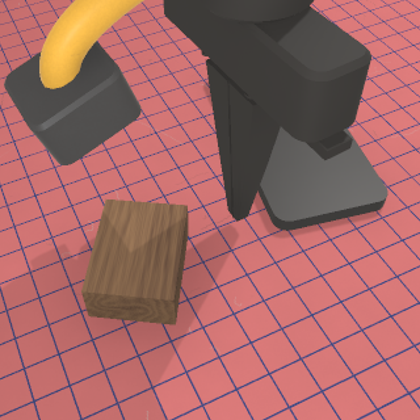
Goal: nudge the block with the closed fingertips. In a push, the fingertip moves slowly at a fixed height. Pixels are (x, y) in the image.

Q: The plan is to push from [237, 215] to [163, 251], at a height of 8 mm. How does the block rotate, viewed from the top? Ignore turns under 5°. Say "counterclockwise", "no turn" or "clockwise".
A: counterclockwise
